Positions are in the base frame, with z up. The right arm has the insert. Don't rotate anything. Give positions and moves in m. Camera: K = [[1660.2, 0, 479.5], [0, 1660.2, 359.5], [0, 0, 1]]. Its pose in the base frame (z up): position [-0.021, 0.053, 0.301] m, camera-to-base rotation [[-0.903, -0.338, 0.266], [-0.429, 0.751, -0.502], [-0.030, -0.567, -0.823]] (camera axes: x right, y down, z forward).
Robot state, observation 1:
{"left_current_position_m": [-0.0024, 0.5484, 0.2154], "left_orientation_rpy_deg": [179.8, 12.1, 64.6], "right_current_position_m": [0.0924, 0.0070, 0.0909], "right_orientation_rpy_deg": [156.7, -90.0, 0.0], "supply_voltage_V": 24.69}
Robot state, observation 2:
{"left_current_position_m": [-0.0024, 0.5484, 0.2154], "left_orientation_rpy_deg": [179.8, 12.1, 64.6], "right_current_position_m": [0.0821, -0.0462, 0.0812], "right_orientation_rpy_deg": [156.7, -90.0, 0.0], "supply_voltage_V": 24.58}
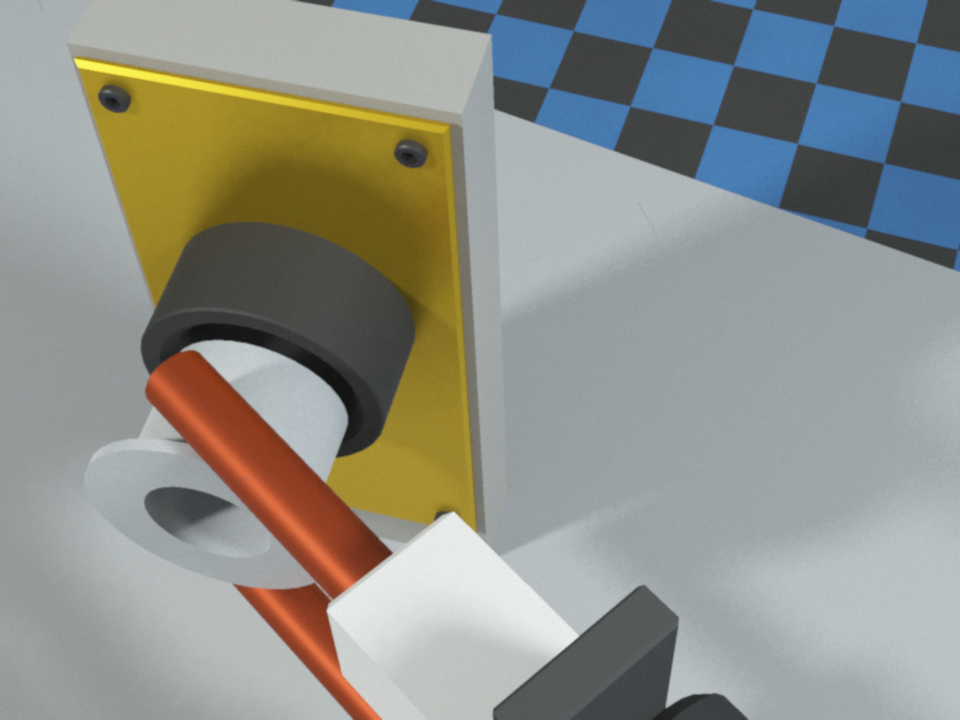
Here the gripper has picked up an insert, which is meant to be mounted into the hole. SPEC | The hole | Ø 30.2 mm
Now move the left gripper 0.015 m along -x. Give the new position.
[-0.0174, 0.5484, 0.2154]
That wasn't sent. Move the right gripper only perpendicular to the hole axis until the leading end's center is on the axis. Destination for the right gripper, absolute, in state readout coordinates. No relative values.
[0.0823, -0.0462, 0.0814]
